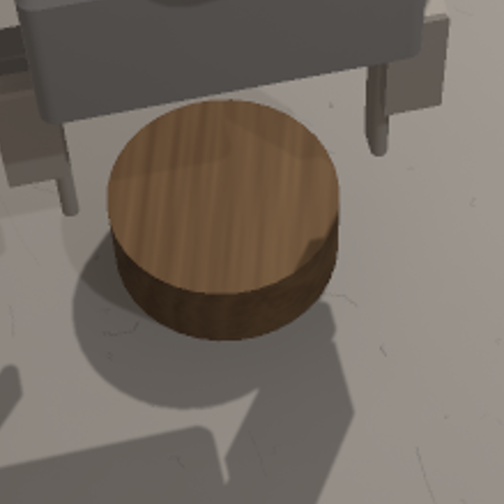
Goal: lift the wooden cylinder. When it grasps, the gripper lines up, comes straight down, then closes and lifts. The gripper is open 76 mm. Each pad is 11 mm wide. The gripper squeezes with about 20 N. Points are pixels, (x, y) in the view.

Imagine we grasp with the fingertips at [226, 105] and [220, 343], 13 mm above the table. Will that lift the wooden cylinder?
Yes.
